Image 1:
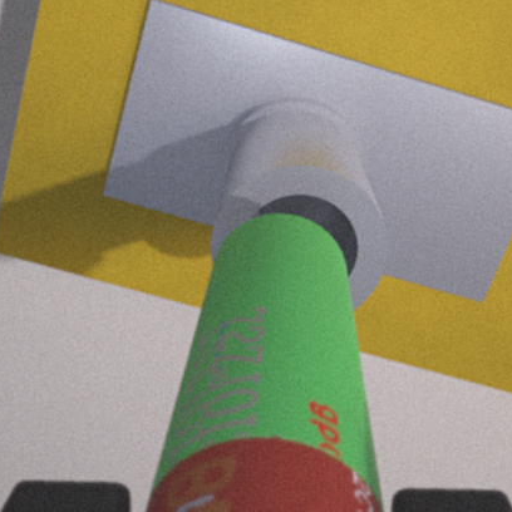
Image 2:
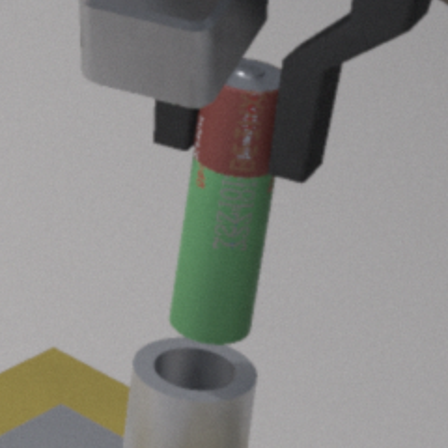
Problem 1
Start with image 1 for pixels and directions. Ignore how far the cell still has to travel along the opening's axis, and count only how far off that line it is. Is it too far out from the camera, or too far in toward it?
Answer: Too far in toward the camera, 3.5 mm.
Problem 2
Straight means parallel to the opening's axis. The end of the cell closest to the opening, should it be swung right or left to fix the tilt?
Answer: It should be swung left.
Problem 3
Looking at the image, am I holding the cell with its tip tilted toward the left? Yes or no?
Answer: No
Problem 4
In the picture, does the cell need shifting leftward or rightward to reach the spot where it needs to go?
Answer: It needs shifting rightward.
